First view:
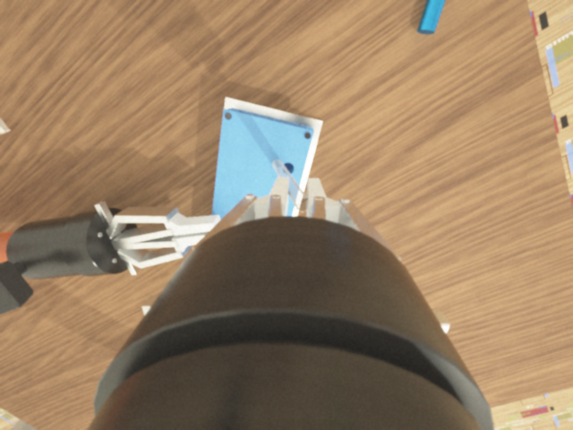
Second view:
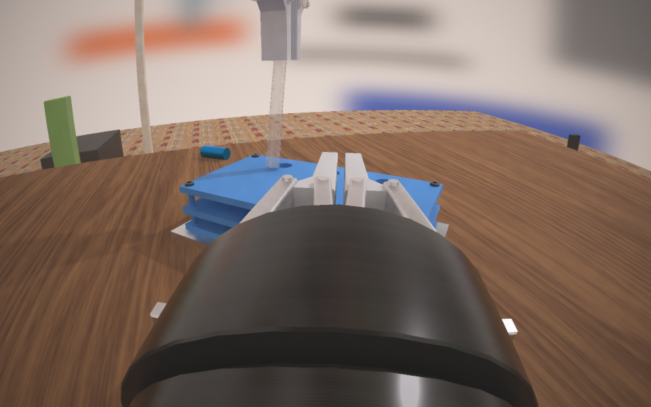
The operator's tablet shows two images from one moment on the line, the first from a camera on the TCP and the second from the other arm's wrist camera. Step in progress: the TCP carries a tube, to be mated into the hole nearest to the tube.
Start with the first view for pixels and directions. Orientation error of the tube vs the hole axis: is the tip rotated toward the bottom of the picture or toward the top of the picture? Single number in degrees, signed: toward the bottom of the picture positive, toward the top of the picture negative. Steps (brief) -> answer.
Tip at [277, 163]
50 mm back along its center line: [285, 177]
If it were straight, that would be at [272, 177]
The difference has a component of 0.3 px toward the bottom of the picture
At about 1.1 px/mm, that's 0.3 / 1.1 = 0.3 mm
Its tail end leans asin(0.3 / 50) = 0° that way
=> 0
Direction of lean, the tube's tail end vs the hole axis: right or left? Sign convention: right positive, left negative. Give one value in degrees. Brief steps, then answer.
Tip at [277, 163]
50 mm back along its center line: [285, 177]
If it were straight, that would be at [272, 177]
The difference has a component of 13.5 px right
At about 1.13 px/mm, that's 13.5 / 1.13 = 11.9 mm
Its tail end leans asin(11.9 / 50) = 14° that way, so its tip points left
=> 14
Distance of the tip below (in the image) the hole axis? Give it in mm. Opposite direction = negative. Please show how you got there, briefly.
Tip at [277, 163], hole at [288, 168]
Gap along the axis ≈ 1.3 mm
Pushed straight in, it lands at [277, 163]
Its miss has a component of 5.1 px toward the top of the picture
Scale that way ≈ 0.93 px/mm
Offset = 5.1 / 0.93 = 5.5 mm
=> -5.5
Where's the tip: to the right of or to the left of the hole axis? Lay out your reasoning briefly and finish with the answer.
Tip at [277, 163], hole at [288, 168]
Gap along the axis ≈ 1.3 mm
Pushed straight in, it lands at [277, 163]
Its miss has a component of 10.9 px left
Scale that way ≈ 0.94 px/mm
Offset = 10.9 / 0.94 = 11.6 mm
=> Left
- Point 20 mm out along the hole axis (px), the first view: [287, 173]
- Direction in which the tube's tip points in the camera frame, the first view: [-0.18, -0.42, 0.89]
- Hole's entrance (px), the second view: [284, 165]
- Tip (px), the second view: [272, 167]
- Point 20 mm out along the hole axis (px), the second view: [283, 141]
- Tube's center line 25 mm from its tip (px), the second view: [274, 135]
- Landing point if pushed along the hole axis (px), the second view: [272, 169]
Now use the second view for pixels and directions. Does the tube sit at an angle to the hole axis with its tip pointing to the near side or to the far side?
Near side
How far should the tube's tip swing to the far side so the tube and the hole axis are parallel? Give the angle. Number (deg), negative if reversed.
13
